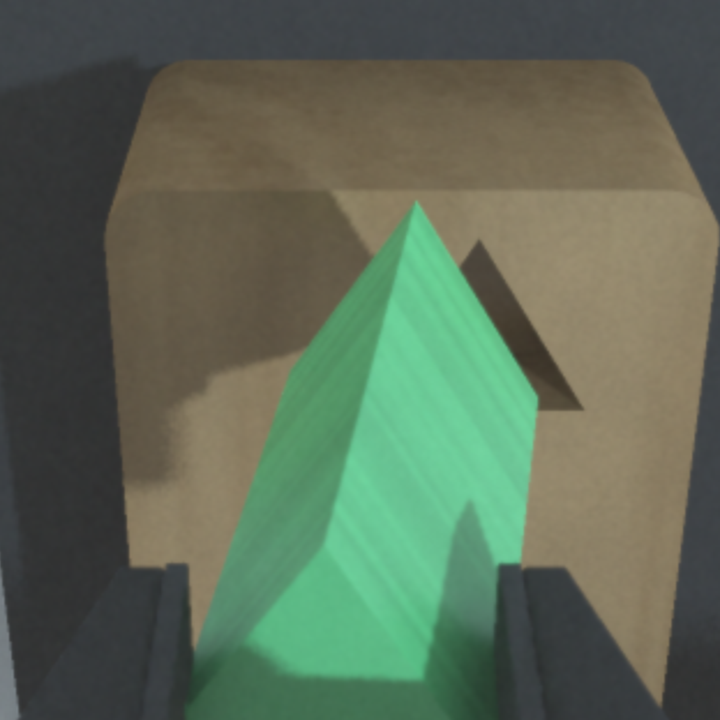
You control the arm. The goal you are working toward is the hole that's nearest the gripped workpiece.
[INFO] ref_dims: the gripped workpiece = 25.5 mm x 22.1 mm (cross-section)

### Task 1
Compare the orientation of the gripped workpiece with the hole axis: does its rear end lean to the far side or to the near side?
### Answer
far side
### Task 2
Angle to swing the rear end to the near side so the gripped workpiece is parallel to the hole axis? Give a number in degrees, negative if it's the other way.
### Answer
3
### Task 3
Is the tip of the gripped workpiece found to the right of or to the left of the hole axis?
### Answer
left
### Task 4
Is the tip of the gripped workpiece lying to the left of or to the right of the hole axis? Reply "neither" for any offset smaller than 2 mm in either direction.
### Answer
left
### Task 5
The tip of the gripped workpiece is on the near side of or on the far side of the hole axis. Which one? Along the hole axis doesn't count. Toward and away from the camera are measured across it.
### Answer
near side
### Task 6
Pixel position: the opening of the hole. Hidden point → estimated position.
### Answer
x=474, y=355
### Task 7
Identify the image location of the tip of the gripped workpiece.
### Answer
x=413, y=326
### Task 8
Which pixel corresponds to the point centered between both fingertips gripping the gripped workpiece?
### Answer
x=343, y=614
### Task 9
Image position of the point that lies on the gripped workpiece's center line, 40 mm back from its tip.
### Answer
x=339, y=638
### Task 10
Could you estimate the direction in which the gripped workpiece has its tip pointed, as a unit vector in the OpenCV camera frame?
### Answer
[0.18, -0.49, 0.85]
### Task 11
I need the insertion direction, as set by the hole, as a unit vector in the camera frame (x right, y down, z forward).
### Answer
[0.00, -0.43, 0.90]
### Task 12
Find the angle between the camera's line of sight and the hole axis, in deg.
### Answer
34°
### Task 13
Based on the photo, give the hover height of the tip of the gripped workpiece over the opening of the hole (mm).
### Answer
18 mm
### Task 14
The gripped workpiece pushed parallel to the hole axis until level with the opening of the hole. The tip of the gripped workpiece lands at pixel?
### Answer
x=406, y=238
